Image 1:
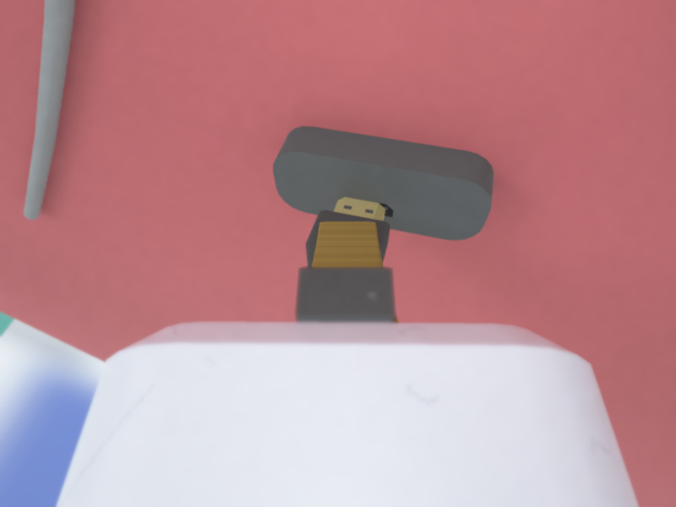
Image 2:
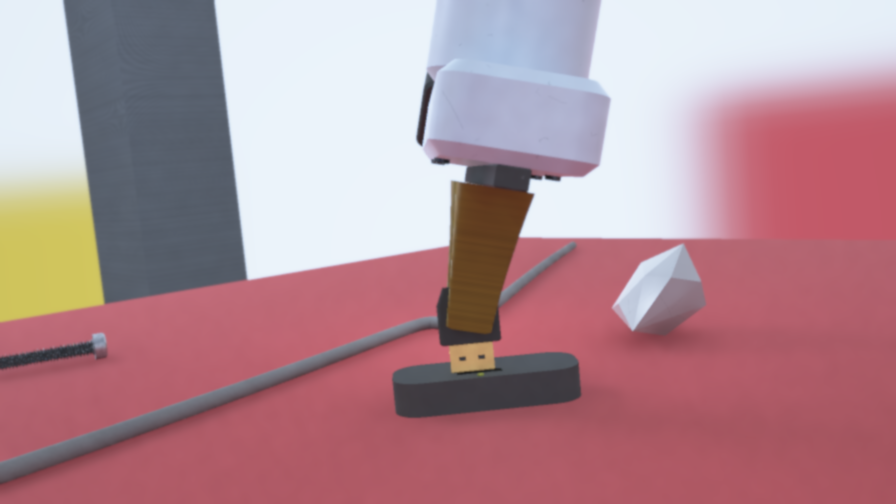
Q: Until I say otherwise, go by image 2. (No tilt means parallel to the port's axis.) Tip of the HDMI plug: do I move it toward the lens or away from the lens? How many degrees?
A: Away from the lens, 6°

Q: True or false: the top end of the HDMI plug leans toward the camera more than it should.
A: False

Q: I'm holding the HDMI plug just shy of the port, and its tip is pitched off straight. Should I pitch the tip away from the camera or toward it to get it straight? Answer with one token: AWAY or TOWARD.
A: AWAY

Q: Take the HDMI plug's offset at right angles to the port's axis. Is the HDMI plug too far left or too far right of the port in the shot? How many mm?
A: Left, 2 mm
